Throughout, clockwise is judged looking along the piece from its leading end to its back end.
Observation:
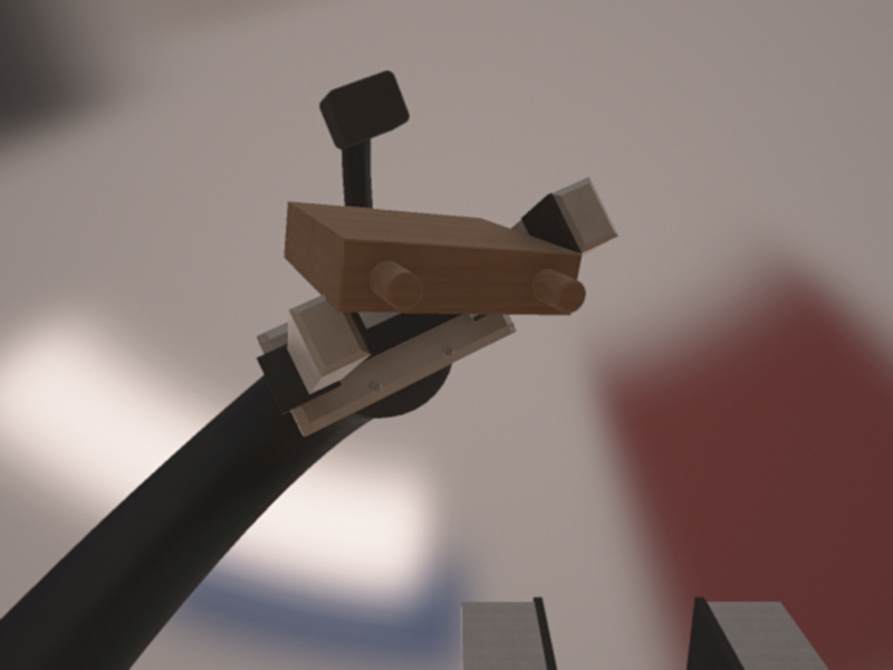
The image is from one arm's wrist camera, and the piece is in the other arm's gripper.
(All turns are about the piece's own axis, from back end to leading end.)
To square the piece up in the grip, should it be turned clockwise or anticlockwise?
anticlockwise
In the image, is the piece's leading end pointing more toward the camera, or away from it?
toward
